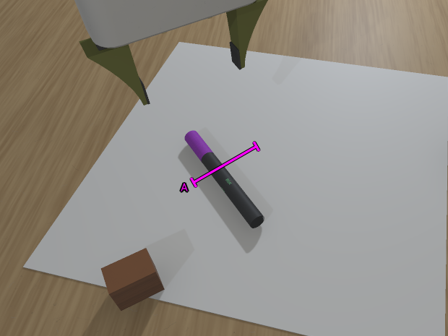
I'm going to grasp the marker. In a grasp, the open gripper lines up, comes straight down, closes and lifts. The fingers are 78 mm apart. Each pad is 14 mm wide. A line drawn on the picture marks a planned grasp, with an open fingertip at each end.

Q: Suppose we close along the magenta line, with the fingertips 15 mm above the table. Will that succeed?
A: No
